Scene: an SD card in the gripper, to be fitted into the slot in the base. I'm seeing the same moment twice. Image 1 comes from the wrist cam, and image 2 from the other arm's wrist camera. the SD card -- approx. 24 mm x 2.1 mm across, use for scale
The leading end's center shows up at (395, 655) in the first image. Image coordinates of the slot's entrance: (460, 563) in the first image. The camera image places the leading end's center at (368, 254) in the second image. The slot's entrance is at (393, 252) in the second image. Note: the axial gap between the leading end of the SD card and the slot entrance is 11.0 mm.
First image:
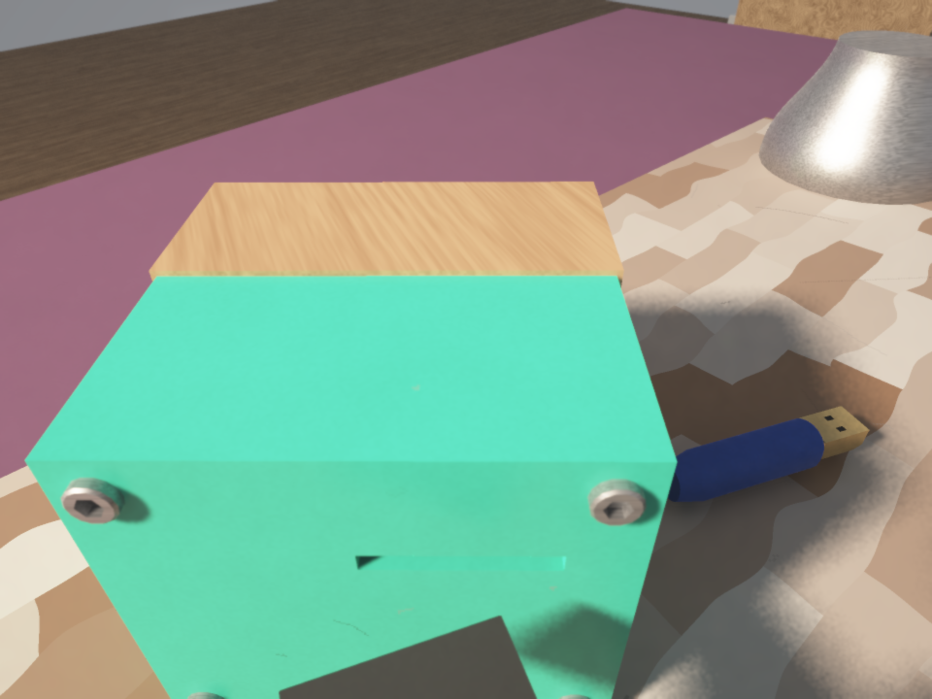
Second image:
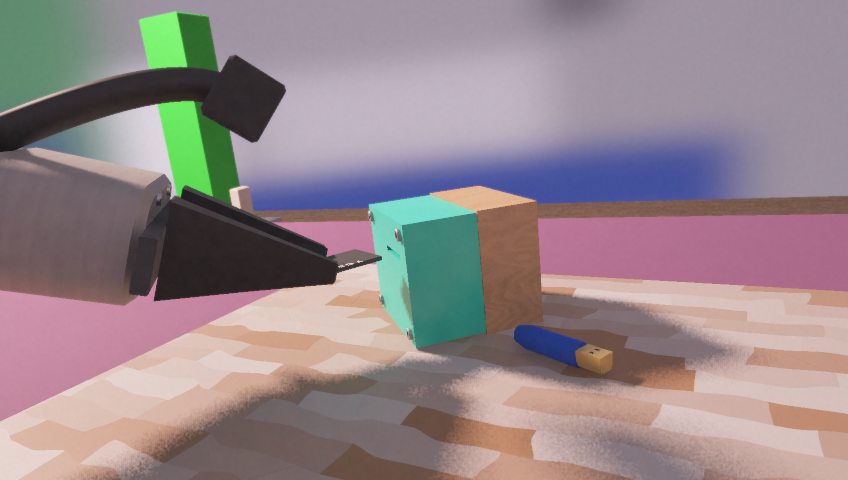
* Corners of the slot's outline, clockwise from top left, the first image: (355, 555), (566, 556), (564, 570), (357, 569)
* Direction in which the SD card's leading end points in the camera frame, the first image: [-0.34, -0.57, 0.75]
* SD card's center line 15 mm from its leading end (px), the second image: (342, 261)
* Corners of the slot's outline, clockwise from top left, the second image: (386, 244), (399, 255), (400, 261), (387, 250)
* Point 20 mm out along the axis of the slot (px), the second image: (353, 260)
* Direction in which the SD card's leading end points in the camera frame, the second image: [0.78, -0.23, 0.58]
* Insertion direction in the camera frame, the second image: [0.95, -0.17, 0.27]
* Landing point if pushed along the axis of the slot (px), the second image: (390, 250)
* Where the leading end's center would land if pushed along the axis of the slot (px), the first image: (404, 564)
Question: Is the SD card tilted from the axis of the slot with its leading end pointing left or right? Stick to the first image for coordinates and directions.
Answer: Left
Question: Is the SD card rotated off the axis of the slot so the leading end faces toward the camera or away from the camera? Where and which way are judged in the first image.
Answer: Away
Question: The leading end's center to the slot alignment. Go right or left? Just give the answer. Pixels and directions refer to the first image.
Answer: Right
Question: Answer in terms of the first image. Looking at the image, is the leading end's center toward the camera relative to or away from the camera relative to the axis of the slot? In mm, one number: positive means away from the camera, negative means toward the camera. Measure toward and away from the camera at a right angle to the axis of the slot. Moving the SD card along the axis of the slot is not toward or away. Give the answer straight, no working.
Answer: 0.8
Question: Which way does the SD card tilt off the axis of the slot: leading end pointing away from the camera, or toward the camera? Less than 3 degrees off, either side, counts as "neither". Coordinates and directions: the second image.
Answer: Away
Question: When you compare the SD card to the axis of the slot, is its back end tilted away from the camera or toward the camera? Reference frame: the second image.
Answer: Toward
